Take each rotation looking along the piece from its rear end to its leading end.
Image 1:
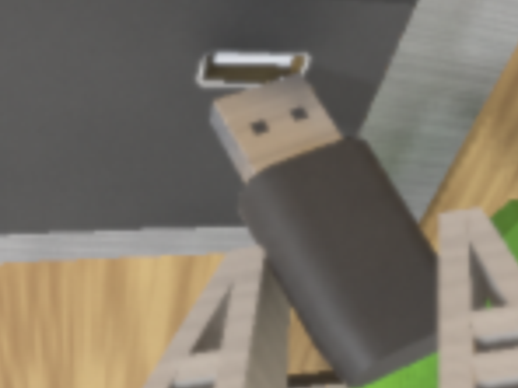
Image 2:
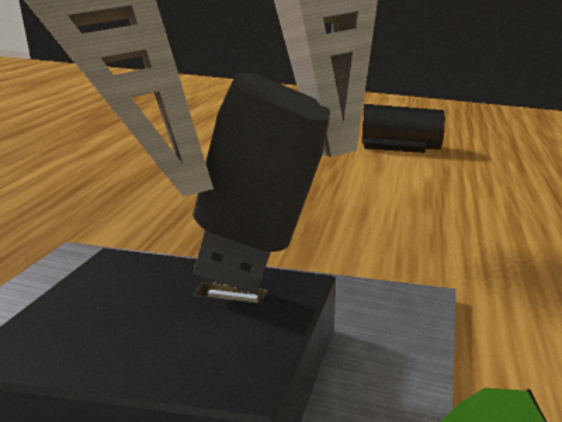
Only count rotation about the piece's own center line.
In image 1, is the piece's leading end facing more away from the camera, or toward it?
away
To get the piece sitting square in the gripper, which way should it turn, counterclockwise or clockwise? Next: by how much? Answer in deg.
31° counterclockwise
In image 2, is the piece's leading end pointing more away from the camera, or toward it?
away
